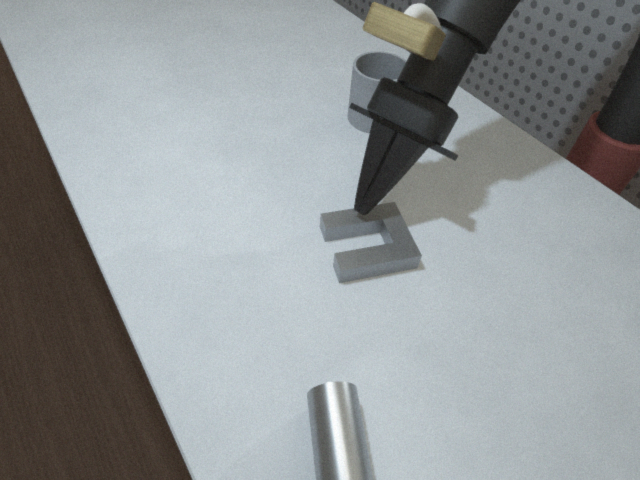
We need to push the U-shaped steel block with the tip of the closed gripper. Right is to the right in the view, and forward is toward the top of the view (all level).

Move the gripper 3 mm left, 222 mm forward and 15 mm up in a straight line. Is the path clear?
No
